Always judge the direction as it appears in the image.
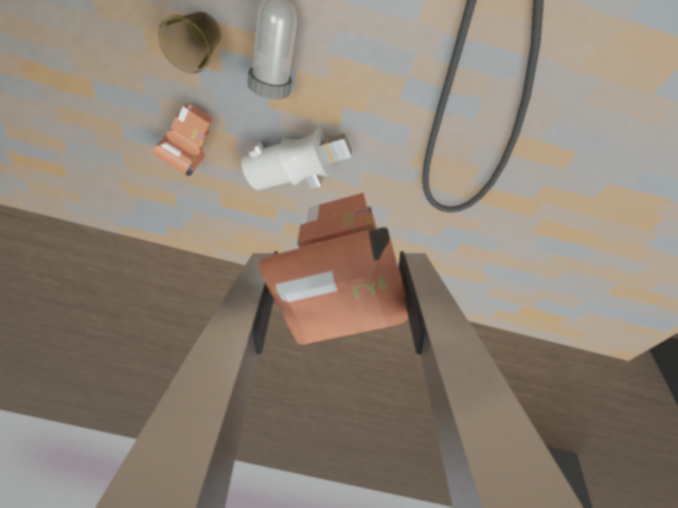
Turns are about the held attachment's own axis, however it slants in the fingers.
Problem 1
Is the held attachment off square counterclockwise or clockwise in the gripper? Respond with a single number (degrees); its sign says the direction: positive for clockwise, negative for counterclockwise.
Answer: -16.8
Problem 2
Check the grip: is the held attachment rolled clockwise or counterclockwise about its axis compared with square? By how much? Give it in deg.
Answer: counterclockwise, 16.8 deg
